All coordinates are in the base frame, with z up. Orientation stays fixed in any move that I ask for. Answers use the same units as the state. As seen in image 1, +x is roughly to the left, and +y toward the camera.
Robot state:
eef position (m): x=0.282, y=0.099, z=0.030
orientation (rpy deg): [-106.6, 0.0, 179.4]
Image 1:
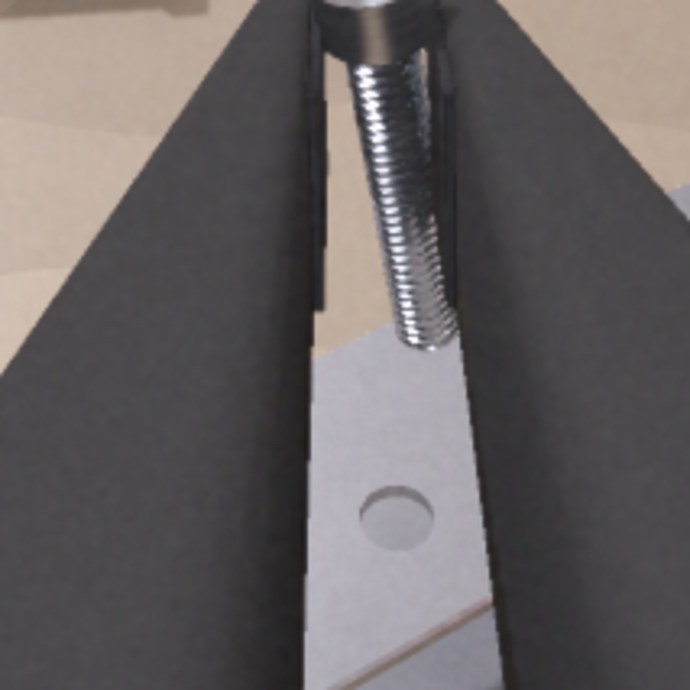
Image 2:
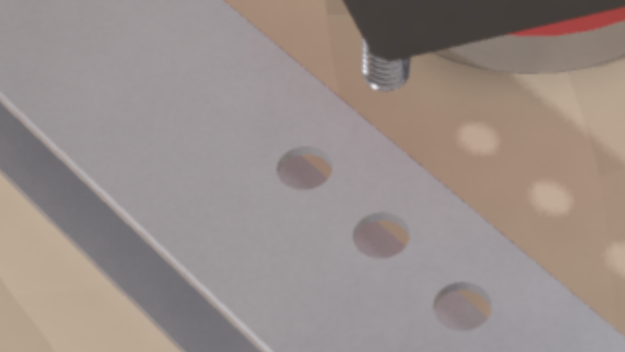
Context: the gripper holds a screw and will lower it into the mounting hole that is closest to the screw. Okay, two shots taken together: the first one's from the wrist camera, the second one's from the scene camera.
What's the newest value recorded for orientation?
[-106.6, 0.0, 179.4]
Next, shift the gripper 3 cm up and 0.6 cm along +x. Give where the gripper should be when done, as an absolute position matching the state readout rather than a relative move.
x=0.288, y=0.099, z=0.060
